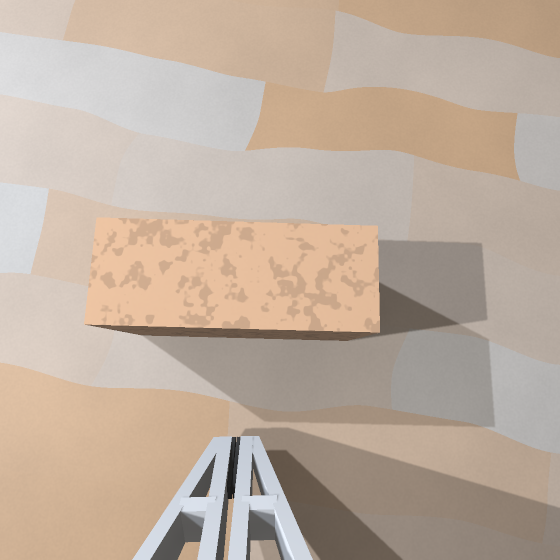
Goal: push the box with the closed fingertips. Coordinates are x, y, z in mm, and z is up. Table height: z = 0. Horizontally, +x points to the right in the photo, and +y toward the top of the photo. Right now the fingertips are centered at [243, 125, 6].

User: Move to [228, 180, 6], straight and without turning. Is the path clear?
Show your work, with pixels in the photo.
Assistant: Path of the gripper's tip: [236, 442] to [187, 242]
Height above the table: 6 mm to 6 mm
After 28 mm, a finger hits the box at [232, 335].
Answer: No
